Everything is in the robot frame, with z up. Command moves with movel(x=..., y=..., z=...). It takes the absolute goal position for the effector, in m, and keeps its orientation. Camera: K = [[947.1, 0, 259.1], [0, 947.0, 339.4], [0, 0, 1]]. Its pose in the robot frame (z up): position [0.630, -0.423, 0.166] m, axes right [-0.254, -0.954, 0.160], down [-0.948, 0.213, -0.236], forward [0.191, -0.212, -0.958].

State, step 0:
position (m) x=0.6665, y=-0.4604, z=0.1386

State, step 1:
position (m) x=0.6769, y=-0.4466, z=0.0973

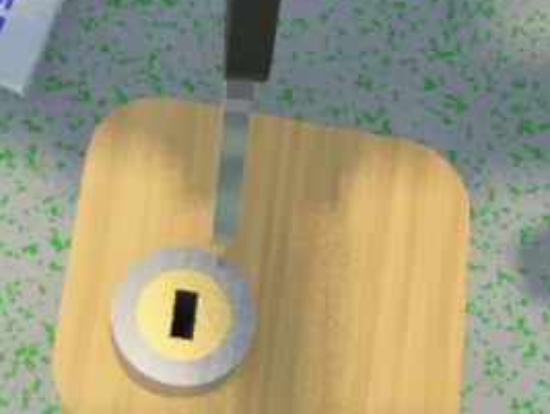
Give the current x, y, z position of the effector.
x=0.6769, y=-0.4466, z=0.0973
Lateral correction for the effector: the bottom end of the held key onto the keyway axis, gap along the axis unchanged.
movel(x=0.6709, y=-0.4411, z=0.0973)
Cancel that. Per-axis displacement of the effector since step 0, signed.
x=0.0104, y=0.0138, z=-0.0413
